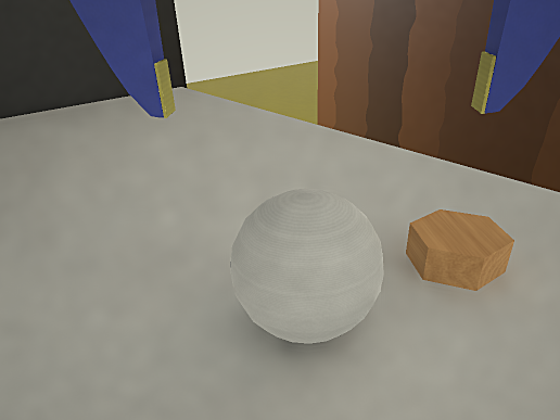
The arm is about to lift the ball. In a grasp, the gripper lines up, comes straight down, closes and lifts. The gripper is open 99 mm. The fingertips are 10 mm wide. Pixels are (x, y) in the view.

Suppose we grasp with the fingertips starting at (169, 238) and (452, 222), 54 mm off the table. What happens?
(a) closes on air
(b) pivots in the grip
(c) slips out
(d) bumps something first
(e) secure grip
c
